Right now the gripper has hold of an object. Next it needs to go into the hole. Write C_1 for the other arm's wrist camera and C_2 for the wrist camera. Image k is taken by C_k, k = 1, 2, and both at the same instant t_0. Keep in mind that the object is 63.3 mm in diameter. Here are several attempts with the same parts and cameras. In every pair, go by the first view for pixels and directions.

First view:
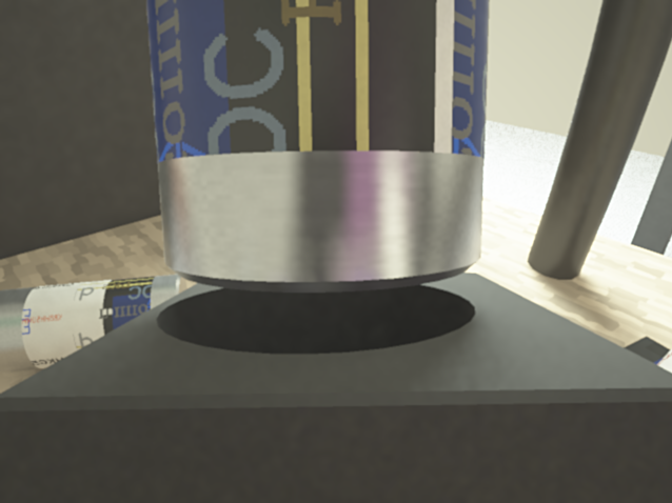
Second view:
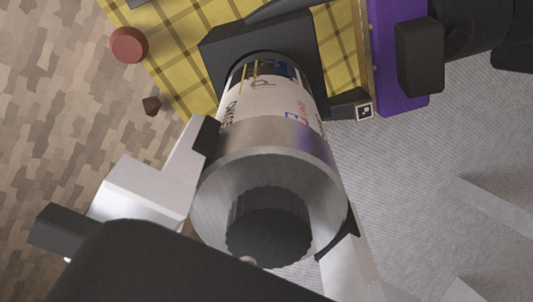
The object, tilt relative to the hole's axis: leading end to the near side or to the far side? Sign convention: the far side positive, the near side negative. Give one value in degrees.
2
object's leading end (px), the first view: x=324, y=260
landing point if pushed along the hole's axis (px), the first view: x=325, y=305

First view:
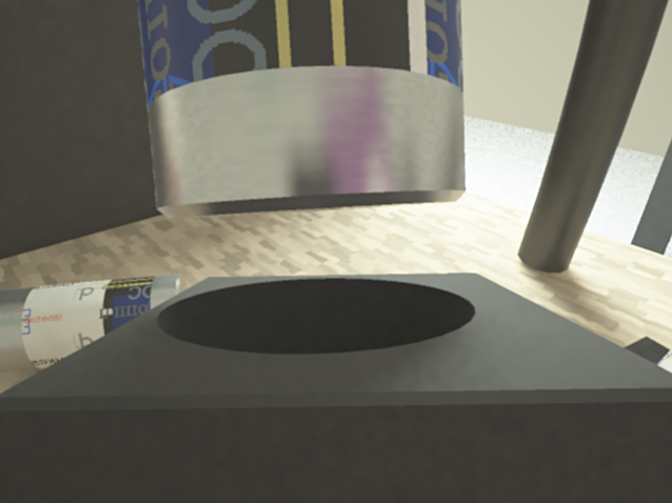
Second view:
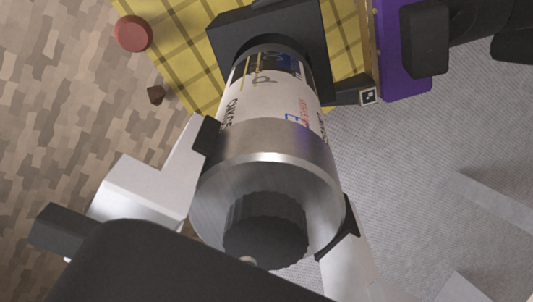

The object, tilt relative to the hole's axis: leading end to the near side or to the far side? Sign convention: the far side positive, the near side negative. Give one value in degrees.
-1
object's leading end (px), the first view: x=314, y=210
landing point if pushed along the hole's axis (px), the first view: x=317, y=302
